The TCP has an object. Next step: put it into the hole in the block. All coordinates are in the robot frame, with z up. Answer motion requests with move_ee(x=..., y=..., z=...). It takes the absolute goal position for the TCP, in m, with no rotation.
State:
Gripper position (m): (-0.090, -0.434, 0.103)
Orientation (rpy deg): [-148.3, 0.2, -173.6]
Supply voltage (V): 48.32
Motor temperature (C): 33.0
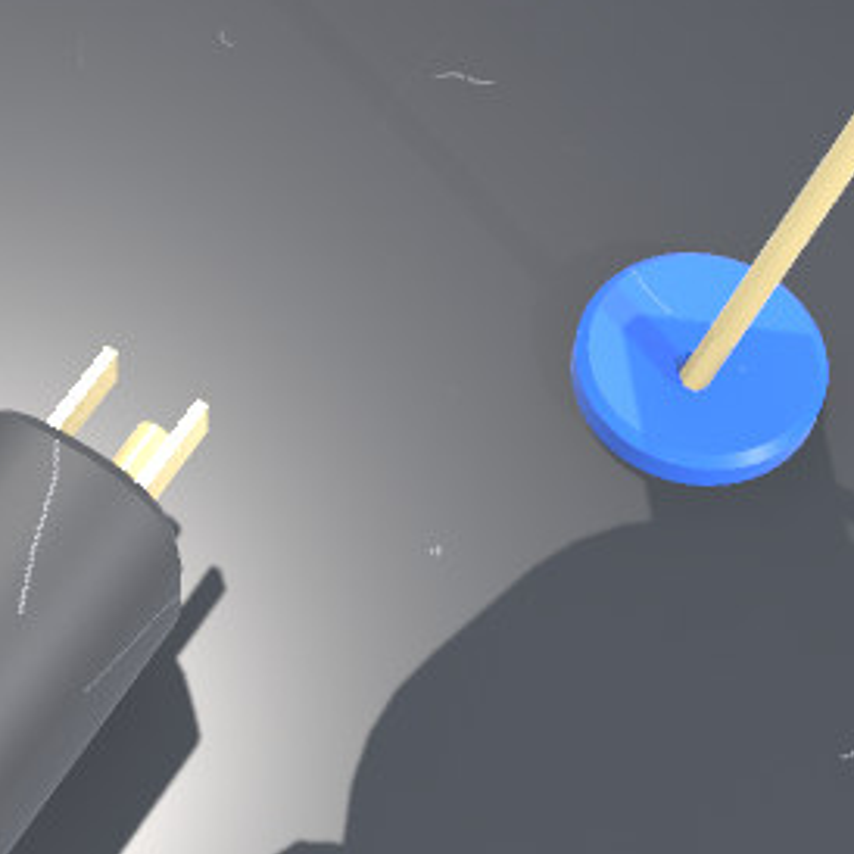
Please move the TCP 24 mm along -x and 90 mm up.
move_ee(x=-0.114, y=-0.434, z=0.193)

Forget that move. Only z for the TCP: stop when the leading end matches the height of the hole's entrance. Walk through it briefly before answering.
Now at (-0.090, -0.434, 0.103)
Move by (0.000, 0.000, -0.001)
x: -0.090 + 0.000 = -0.090
y: -0.434 + 0.000 = -0.434
z: 0.103 - 0.001 = 0.102
Answer: move_ee(x=-0.090, y=-0.434, z=0.102)
